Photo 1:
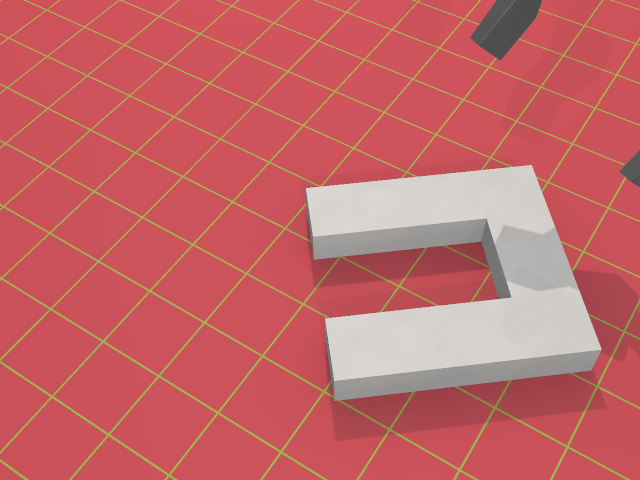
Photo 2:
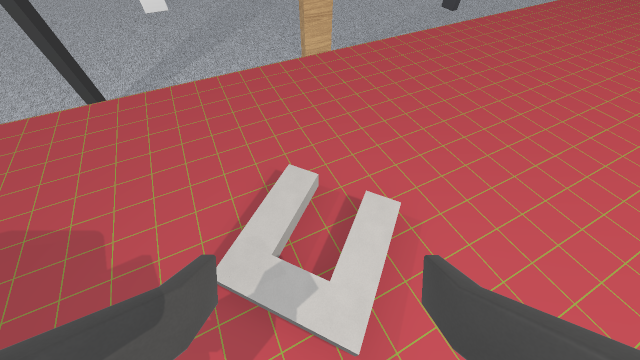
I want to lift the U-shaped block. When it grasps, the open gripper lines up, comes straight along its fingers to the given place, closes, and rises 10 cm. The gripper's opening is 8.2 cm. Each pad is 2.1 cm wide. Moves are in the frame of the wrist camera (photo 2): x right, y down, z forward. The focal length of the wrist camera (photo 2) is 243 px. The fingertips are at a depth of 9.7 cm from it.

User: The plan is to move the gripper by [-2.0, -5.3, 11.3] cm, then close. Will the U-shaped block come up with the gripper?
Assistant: No

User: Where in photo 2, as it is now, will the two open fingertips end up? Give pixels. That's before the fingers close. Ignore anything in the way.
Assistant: [249, 164] and [344, 165]

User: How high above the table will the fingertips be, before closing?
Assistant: 2.4 cm
